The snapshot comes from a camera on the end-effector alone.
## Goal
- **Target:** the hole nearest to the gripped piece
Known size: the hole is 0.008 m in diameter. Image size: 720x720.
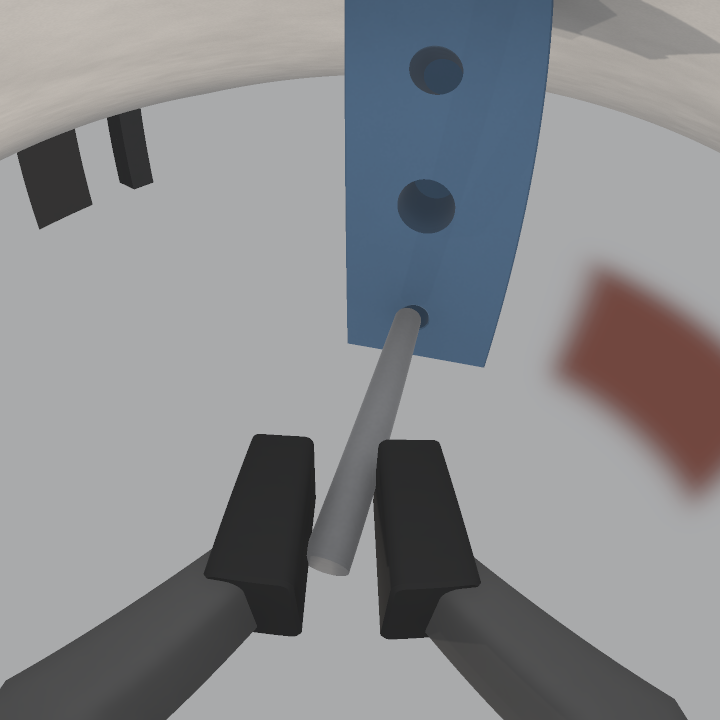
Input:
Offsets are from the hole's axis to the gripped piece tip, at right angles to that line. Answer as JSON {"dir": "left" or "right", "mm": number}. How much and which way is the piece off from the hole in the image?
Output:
{"dir": "left", "mm": 2}
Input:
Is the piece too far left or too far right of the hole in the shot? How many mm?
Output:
Left, 2 mm
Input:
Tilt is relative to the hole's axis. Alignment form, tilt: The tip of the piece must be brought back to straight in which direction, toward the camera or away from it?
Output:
The tip must be brought back 3° toward the camera.
